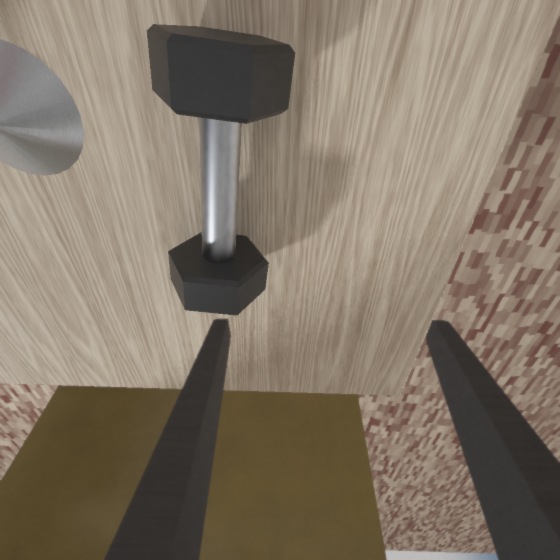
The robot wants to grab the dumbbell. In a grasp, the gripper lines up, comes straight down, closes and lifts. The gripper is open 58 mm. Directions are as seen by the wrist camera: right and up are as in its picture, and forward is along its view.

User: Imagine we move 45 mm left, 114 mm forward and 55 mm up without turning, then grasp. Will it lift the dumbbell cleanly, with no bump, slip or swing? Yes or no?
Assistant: No
